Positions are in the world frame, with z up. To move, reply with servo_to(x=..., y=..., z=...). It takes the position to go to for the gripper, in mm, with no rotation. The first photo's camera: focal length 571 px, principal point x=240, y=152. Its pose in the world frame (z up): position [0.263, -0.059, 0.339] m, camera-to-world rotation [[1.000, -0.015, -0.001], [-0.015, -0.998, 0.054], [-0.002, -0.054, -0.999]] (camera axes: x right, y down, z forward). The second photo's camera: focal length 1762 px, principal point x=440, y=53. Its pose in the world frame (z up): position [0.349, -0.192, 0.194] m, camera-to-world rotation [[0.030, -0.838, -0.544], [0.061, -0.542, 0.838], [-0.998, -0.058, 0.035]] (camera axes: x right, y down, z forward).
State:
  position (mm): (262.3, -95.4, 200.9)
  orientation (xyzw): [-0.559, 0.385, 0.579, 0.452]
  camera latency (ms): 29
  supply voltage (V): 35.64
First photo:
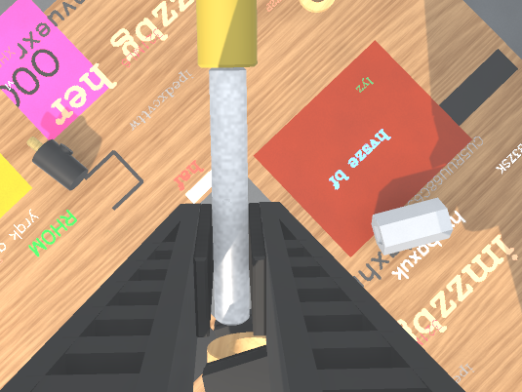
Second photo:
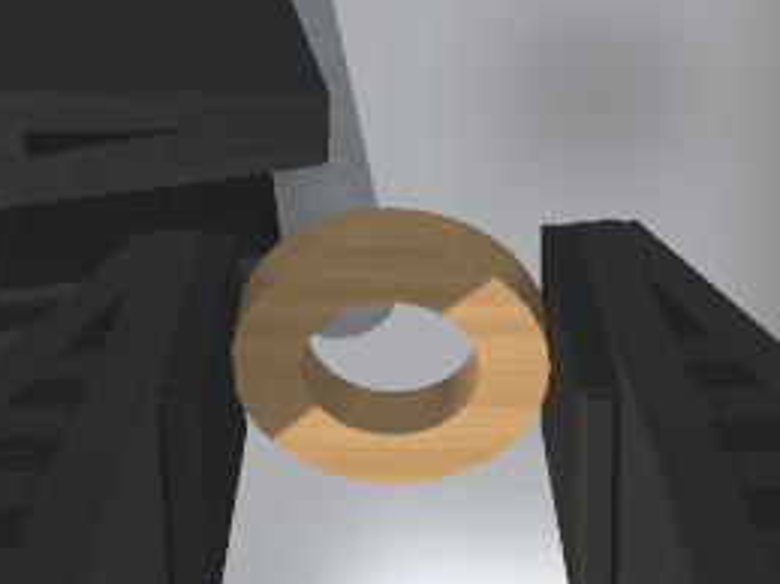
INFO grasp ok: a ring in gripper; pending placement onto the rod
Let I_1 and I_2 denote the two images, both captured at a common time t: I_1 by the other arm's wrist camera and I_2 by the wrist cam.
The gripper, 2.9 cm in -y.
servo_to(x=262.3, y=-124.4, z=200.9)
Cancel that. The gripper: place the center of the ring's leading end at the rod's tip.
servo_to(x=257.6, y=-88.0, z=205.1)
